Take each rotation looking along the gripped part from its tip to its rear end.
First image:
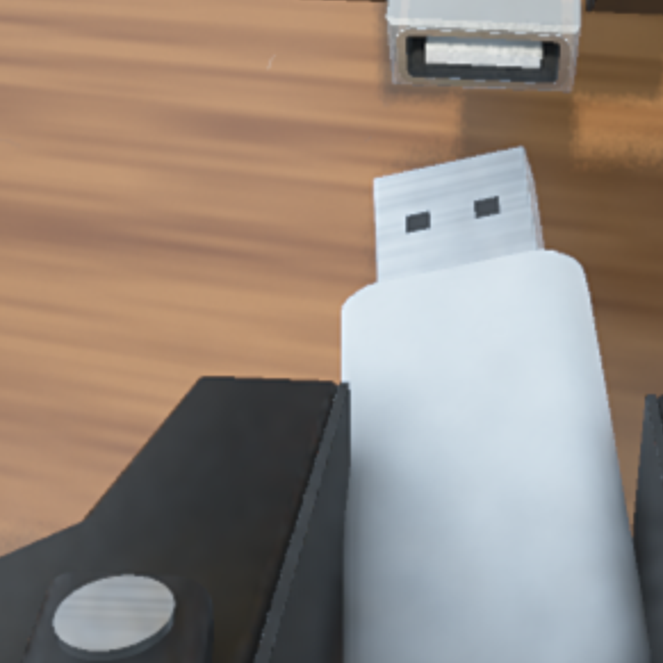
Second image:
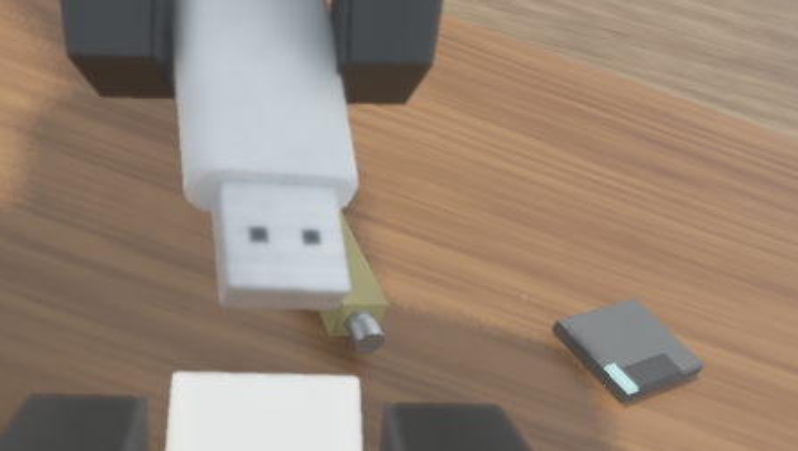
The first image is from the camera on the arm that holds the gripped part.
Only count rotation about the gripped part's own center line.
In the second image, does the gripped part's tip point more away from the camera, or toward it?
Toward
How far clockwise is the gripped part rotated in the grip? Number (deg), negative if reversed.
14
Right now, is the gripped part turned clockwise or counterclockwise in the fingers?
Clockwise
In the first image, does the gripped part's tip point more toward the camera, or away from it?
Away
